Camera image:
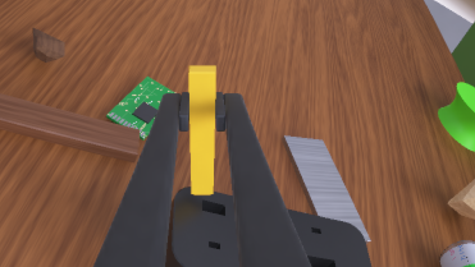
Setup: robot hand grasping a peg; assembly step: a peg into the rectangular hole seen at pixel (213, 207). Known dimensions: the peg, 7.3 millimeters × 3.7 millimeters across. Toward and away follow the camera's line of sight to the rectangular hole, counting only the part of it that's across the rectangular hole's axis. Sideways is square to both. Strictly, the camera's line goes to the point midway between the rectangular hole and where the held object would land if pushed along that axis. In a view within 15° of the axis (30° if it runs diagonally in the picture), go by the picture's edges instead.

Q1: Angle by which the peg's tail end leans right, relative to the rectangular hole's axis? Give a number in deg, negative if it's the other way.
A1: -20
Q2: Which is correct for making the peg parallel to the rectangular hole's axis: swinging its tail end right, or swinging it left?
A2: right
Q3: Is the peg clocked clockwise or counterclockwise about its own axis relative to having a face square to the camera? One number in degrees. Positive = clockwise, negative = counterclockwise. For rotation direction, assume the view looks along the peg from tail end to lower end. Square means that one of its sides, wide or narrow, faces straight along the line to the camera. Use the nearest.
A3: 0
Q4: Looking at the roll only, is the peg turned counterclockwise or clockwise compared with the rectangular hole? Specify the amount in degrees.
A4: 0°
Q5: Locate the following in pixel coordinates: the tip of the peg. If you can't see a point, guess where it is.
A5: x=202, y=190
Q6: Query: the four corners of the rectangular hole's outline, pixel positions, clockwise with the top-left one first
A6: x=202, y=199, x=224, y=205, x=225, y=215, x=202, y=210
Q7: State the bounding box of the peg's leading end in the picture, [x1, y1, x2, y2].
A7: [191, 186, 213, 194]
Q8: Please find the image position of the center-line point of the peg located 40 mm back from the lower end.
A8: x=202, y=95
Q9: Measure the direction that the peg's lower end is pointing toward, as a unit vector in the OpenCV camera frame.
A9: [0.00, 0.79, 0.61]
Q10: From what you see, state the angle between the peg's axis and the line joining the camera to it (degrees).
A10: 42°
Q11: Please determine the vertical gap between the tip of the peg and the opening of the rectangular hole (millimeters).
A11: 3 mm
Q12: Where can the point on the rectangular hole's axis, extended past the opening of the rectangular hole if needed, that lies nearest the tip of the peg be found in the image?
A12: x=217, y=202
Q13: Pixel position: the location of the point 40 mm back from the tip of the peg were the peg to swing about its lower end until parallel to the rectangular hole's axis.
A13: x=253, y=105
